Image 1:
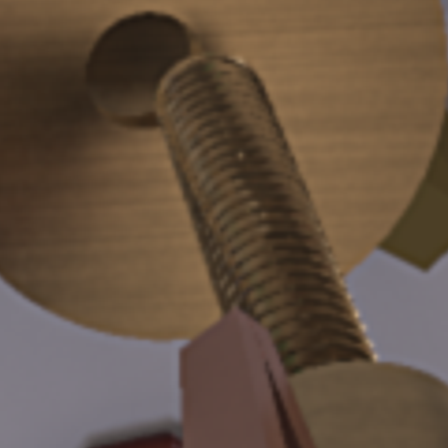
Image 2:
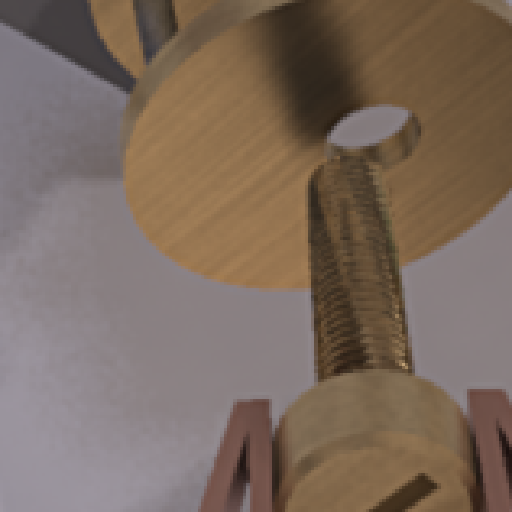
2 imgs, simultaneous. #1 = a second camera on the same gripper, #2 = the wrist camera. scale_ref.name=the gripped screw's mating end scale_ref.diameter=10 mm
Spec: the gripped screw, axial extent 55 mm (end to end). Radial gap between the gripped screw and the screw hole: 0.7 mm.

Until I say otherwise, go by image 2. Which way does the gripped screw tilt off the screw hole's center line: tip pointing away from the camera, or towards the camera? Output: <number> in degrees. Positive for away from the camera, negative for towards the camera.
18

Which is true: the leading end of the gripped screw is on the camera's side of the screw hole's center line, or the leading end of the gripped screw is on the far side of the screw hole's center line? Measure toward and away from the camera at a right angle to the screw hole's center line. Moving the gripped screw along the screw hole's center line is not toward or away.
far side

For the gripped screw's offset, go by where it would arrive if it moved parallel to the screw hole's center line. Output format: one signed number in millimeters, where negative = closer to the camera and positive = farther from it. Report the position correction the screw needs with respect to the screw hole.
-1

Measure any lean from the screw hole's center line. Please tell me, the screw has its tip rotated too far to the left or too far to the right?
Too far to the right.

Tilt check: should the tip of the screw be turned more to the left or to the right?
left

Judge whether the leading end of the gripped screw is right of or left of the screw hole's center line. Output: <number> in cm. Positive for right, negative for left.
-0.4

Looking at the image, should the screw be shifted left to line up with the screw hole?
No
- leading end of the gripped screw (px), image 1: (207, 93)
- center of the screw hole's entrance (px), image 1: (146, 71)
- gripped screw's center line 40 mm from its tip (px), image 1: (322, 405)
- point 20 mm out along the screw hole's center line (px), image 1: (213, 134)
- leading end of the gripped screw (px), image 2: (347, 188)
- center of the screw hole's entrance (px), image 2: (373, 141)
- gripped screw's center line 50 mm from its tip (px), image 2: (374, 478)
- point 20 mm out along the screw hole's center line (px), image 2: (412, 274)
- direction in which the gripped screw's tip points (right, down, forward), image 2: [0.02, -0.68, 0.74]
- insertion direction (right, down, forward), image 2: [-0.16, -0.84, 0.51]
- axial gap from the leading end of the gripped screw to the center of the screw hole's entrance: 0.5 cm
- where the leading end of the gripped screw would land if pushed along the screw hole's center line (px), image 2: (339, 159)
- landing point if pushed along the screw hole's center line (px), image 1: (191, 80)

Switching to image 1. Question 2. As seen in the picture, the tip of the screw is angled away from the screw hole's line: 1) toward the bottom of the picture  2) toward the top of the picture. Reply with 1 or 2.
2

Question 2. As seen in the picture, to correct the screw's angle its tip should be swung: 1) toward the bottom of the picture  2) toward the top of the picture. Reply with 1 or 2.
1
